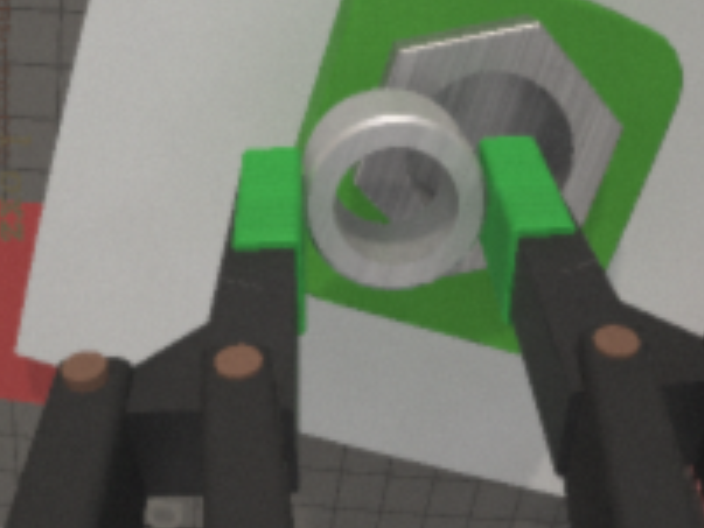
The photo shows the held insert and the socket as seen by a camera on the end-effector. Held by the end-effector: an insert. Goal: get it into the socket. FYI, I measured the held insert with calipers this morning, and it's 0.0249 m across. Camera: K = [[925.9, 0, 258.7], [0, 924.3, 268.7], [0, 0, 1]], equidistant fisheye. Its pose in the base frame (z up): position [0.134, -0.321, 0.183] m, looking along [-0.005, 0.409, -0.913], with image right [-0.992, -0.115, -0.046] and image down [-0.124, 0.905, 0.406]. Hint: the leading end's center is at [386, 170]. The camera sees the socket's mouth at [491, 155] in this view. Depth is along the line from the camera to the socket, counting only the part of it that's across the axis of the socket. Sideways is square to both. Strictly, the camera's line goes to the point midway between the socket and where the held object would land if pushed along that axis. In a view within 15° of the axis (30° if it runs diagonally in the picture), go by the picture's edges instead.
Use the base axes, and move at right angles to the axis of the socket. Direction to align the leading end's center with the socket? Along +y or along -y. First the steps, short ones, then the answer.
Move right ≈ 15.5 mm, along [-0.83, -0.56, 0.00]
Move to the far side ≈ 7.5 mm, along [-0.56, 0.83, 0.00]
y: 15.5 × -0.56 + 7.5 × 0.83 = -2.5 mm
=> -y
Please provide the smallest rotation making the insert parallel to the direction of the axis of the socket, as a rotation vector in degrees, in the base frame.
[0, 0, 0]
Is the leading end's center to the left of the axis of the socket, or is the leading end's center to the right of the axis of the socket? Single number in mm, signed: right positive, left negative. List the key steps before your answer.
Leading end at [386, 170], socket at [491, 155]
Gap along the axis ≈ 8.0 mm
Pushed straight in, it lands at [382, 154]
Its miss has a component of 99.0 px left
Scale that way ≈ 6.37 px/mm
Offset = 99.0 / 6.37 = 15.5 mm
=> -15.5
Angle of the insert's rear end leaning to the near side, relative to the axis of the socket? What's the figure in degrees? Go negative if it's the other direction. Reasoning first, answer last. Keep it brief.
If it were straight, the insert would be seen about 19° from end-on
It's seen about 19° from end-on
Its rear end leans 19 - 19 = 0°
=> 0
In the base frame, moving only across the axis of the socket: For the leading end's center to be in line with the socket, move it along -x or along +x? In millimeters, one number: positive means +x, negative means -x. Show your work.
Move right ≈ 15.5 mm, along [-0.83, -0.56, 0.00]
Move to the far side ≈ 7.5 mm, along [-0.56, 0.83, 0.00]
x: 15.5 × -0.83 + 7.5 × -0.56 = -17.1 mm
=> -17.1
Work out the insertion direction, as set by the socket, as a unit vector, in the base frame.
[0.00, 0.00, -1.00]
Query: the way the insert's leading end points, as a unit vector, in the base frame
[0.00, -0.01, -1.00]
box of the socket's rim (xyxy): [407, 71, 573, 234]
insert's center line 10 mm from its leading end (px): [392, 193]
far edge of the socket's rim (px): [522, 226]
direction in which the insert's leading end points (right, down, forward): [0.04, -0.41, 0.91]
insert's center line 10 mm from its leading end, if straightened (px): [392, 192]
